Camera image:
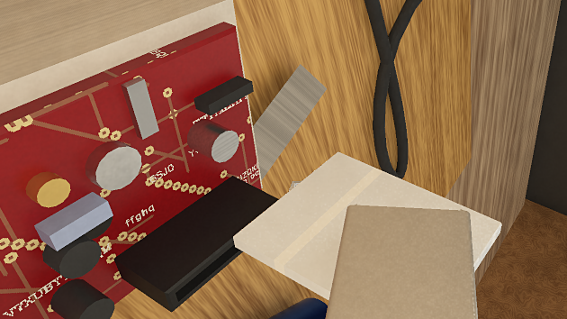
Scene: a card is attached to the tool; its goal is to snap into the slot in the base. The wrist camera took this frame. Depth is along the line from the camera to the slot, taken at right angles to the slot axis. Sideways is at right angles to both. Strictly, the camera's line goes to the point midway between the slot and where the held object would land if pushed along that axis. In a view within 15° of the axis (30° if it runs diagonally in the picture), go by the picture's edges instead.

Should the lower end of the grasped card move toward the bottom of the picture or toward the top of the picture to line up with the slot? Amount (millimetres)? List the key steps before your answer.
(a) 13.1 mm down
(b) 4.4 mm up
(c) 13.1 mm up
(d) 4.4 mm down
Leading end at [290, 194], slot at [231, 252]
Gap along the axis ≈ 14.8 mm
Pushed straight in, it lands at [225, 161]
Its miss has a component of 76.6 px toward the top of the picture
Scale that way ≈ 5.83 px/mm
Offset = 76.6 / 5.83 = 13.1 mm
Answer: a
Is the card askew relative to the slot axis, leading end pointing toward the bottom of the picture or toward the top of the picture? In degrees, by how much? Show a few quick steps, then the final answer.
Leading end at [290, 194]
10 mm back along its center line: [340, 218]
If it were straight, that would be at [340, 219]
The difference has a component of 0.3 px toward the top of the picture
At about 6.65 px/mm, that's 0.3 / 6.65 = 0.0 mm
Its tail end leans asin(0.0 / 10) = 0° that way
Answer: 0°
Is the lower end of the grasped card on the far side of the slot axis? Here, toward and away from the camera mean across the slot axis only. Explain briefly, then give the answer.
Leading end at [290, 194], slot at [231, 252]
Gap along the axis ≈ 14.8 mm
Pushed straight in, it lands at [225, 161]
Its miss has a component of 55.2 px to the near side
Scale that way ≈ 3.45 px/mm
Offset = 55.2 / 3.45 = 16.0 mm
Answer: No
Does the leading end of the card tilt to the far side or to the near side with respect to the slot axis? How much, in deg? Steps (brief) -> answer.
Leading end at [290, 194]
10 mm back along its center line: [340, 218]
If it were straight, that would be at [340, 219]
The difference has a component of 0.3 px to the near side
At about 2.97 px/mm, that's 0.3 / 2.97 = 0.1 mm
Its tail end leans asin(0.1 / 10) = 1° that way, so its leading end points to the far side
Answer: Far side, 1°
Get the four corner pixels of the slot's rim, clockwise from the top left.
[175, 293], [276, 209], [277, 218], [178, 302]
